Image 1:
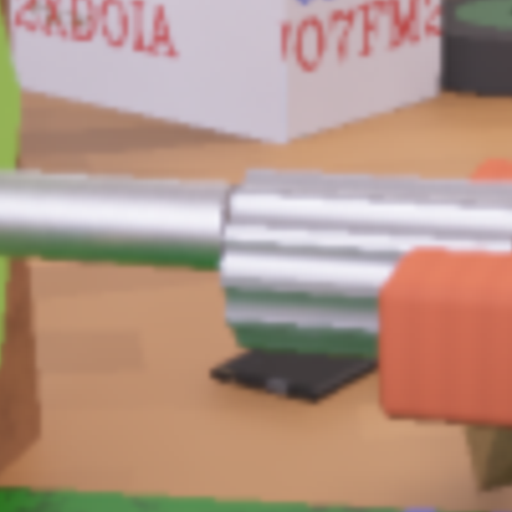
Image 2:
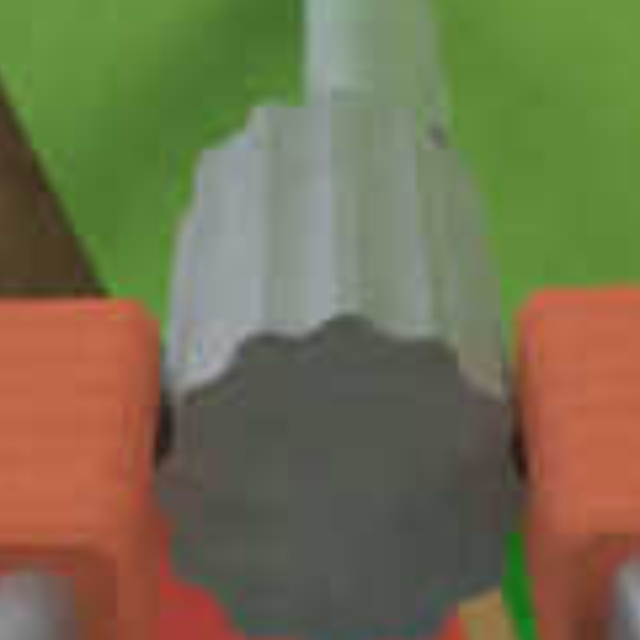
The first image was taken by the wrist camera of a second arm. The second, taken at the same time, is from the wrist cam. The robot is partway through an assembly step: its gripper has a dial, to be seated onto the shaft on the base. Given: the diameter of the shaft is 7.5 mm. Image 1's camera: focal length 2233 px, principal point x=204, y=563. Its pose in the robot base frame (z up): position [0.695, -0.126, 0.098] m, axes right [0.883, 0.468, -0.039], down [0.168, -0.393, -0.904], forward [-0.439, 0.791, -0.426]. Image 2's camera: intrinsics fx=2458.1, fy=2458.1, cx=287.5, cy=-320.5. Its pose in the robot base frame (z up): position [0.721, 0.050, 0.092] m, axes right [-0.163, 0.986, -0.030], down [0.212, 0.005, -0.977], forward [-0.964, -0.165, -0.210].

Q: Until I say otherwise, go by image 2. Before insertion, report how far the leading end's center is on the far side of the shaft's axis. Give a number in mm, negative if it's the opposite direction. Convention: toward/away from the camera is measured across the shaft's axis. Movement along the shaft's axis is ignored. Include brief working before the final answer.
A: Image 2: leading end at x=333, y=234, shaft at x=381, y=179
Image 1: leading end at x=249, y=259, shaft at x=233, y=228
Let g be the gap along the axis, d the offset away from image 2's camera, and s the offset to the right in image 2
s ≈ -2.5 mm
In image 2 it looks 2.4 mm out along the axis: 0.4 g + 0.92 d + 0.02 s = 2.4
In image 1 it looks 1.6 mm out along the axis: 0.95 g + 0.1 d + 0.29 s = 1.6
Solving: g = 2.3 mm, d = 1.7 mm
Answer: 1.7
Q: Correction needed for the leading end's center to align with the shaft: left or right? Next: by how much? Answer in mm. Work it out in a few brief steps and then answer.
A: Leading end at x=333, y=234, shaft at x=381, y=179
Gap along the axis ≈ 2.2 mm
Pushed straight on, it lands at x=333, y=214
Its miss has a component of 50.1 px left
Scale that way ≈ 20.29 px/mm
Offset = 50.1 / 20.29 = 2.5 mm
Answer: 2.5 mm right
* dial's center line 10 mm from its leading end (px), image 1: x=365, y=266
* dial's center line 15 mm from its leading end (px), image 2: x=337, y=385
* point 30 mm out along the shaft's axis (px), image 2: x=406, y=508
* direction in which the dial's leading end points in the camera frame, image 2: [0.01, -0.21, 0.98]
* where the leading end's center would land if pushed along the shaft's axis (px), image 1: x=224, y=257
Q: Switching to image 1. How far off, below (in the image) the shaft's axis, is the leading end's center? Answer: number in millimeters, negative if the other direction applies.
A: 2.5
